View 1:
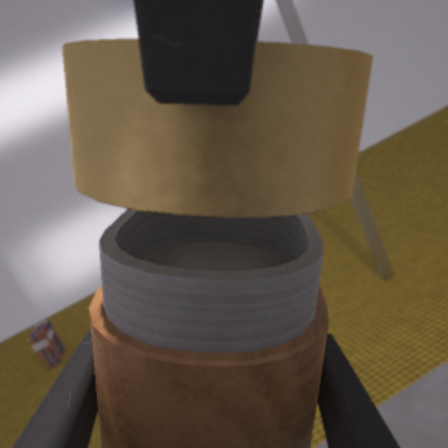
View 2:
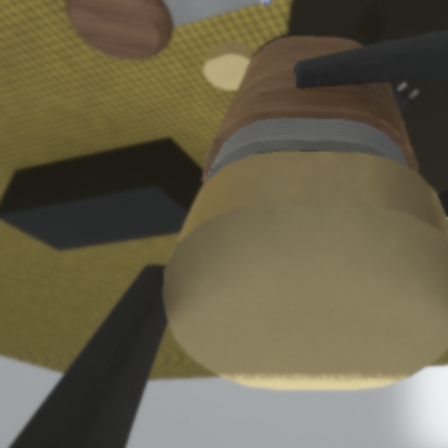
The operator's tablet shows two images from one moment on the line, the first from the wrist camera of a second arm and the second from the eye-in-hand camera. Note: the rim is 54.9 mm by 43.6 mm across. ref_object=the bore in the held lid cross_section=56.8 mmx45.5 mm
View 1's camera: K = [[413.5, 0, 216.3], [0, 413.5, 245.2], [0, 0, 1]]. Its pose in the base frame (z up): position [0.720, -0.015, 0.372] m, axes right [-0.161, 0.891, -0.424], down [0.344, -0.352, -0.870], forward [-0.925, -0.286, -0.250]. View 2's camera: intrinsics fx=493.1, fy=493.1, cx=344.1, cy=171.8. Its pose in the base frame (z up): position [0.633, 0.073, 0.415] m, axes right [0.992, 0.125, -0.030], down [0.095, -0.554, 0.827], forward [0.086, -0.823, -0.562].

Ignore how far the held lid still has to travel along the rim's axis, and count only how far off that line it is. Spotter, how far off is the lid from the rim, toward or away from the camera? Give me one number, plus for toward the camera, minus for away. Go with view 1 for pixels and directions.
+2.5 mm
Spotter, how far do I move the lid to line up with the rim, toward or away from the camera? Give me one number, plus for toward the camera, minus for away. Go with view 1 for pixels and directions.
-2.5 mm
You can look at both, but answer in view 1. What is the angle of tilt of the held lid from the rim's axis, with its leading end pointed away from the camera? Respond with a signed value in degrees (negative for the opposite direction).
0
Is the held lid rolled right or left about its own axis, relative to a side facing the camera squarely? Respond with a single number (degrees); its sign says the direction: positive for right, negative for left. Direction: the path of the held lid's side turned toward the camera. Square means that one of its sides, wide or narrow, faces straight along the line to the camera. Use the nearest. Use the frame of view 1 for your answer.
-4
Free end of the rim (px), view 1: (215, 224)
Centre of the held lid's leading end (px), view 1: (217, 174)
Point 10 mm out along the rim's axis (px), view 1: (216, 178)
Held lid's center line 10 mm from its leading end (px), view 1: (218, 122)
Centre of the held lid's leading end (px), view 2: (319, 243)
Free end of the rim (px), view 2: (310, 216)
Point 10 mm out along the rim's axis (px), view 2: (308, 240)
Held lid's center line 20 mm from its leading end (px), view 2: (317, 303)
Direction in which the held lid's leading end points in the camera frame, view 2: [-0.03, -0.48, 0.88]
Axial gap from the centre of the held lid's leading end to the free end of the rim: 11.5 mm
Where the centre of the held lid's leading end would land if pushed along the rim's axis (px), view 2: (319, 216)
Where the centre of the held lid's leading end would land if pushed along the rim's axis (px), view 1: (215, 228)
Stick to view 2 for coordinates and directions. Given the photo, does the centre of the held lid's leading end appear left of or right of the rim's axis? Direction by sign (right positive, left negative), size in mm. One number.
2.5
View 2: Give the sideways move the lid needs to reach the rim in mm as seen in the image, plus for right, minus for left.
-2.5 mm
